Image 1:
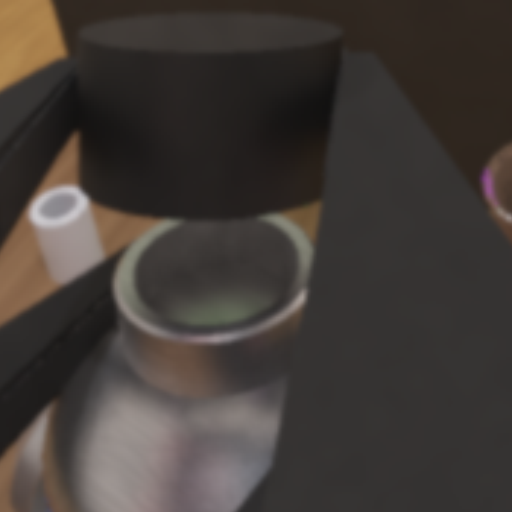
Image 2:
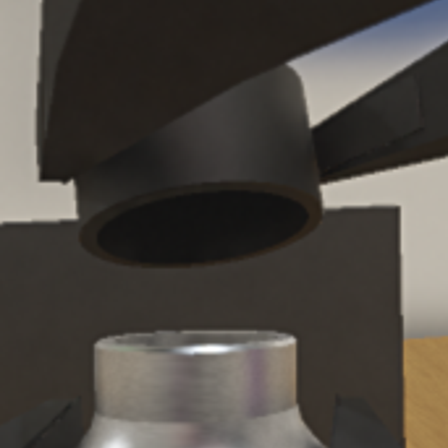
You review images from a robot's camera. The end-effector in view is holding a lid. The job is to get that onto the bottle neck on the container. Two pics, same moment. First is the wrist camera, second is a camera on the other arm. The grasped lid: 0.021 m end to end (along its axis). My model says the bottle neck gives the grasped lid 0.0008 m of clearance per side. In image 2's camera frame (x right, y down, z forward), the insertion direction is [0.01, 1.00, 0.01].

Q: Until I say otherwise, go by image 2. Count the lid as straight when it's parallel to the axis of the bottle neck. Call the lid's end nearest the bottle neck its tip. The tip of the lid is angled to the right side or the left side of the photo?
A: It is angled to the right side.
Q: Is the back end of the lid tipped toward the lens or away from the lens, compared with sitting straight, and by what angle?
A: Away from the lens, 18°
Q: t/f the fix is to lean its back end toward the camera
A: true
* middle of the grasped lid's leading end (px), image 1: [211, 179]
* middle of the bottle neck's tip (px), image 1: [216, 265]
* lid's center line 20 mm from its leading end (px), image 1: [212, 35]
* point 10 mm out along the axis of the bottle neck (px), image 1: [211, 207]
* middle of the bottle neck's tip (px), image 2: [196, 338]
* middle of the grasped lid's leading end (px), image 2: [204, 230]
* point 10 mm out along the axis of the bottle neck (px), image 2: [196, 271]
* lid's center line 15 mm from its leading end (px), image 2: [192, 138]
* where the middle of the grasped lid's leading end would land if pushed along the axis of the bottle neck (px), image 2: [206, 339]
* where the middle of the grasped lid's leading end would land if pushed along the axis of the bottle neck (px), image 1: [219, 274]
